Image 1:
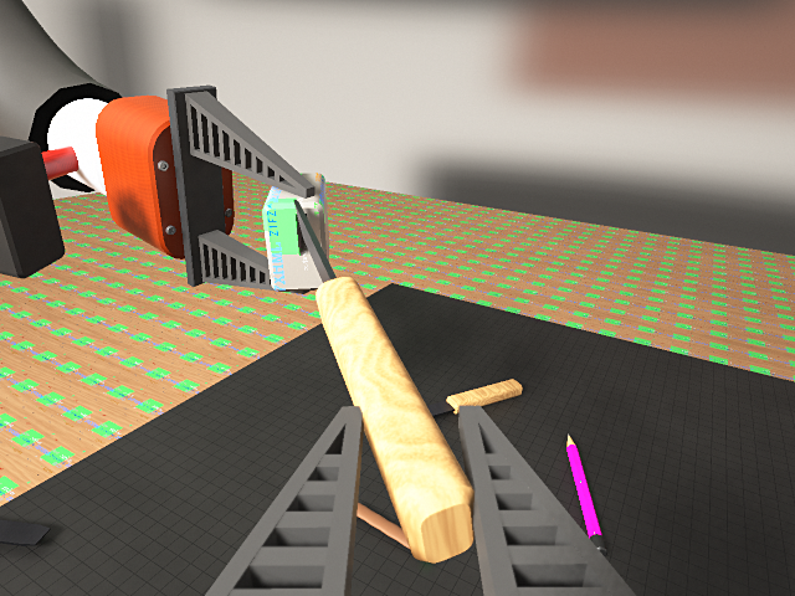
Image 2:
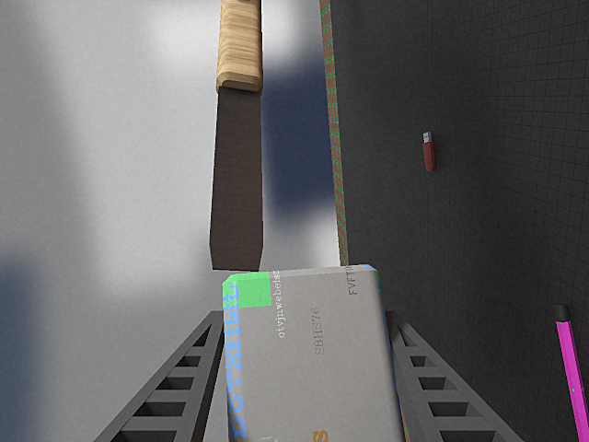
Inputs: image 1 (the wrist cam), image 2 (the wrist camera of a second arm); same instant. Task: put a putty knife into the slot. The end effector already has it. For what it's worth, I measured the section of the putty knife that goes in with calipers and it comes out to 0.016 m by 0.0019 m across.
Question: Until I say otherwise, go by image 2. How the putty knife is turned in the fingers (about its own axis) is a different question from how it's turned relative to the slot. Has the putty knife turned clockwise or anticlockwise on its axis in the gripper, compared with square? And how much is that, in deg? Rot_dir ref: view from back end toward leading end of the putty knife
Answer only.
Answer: 8° anticlockwise

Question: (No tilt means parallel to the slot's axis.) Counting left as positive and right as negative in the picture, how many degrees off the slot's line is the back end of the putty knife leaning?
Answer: -3°

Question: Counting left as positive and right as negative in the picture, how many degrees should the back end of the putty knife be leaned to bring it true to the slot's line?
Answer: 3°

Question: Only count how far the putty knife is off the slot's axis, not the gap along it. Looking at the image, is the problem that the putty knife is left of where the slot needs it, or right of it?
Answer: It's left of it.

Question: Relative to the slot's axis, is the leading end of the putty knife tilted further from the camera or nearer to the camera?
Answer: nearer

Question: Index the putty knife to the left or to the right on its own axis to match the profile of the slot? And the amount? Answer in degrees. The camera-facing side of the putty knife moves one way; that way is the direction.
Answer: 9° left

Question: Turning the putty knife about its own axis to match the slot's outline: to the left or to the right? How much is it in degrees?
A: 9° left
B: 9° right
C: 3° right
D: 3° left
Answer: A

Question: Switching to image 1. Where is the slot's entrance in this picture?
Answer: [302, 234]

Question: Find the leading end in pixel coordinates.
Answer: [298, 214]

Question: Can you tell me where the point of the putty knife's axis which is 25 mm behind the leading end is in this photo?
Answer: [309, 237]

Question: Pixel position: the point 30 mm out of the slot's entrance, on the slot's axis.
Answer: [298, 262]

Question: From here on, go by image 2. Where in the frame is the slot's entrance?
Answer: [272, 280]

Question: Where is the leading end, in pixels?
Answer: [235, 270]

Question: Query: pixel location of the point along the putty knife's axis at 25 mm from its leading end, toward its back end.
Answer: [237, 198]

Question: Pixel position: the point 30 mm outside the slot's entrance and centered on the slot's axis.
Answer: [265, 185]

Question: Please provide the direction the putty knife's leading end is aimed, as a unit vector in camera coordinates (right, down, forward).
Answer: [0.06, 0.86, -0.51]

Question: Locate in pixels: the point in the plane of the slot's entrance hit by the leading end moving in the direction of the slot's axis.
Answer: [236, 283]

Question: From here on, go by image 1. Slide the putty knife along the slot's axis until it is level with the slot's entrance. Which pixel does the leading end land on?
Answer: [298, 211]

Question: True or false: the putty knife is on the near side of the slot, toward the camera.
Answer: True

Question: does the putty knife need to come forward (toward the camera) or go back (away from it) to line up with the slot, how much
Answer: back, 9.9 mm

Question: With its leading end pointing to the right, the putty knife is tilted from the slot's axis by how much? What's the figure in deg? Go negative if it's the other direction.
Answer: -13

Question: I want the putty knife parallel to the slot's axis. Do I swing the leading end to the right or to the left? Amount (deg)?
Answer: 13° right
